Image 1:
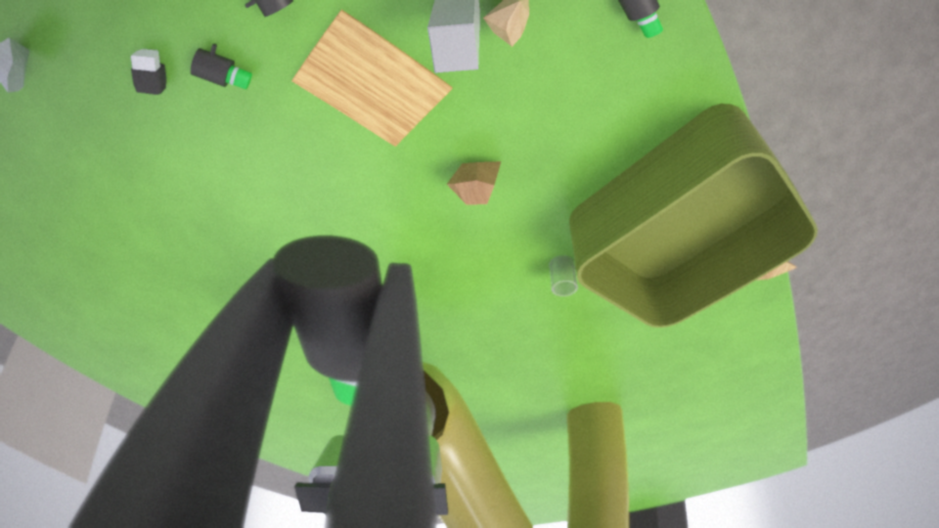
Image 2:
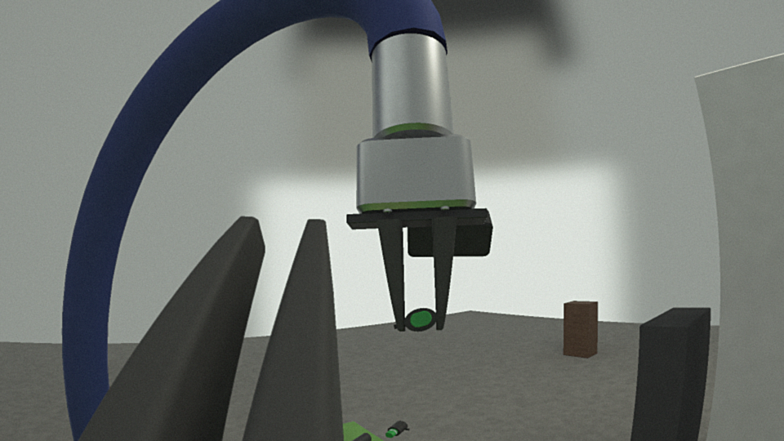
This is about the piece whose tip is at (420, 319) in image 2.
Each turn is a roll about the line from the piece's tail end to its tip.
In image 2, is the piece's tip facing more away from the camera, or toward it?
toward
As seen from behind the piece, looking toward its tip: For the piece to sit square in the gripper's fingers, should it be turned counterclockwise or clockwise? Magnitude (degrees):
13° counterclockwise
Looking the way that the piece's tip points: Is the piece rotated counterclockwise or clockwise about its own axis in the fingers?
clockwise
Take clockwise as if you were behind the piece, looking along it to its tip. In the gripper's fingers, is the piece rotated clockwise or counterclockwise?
clockwise
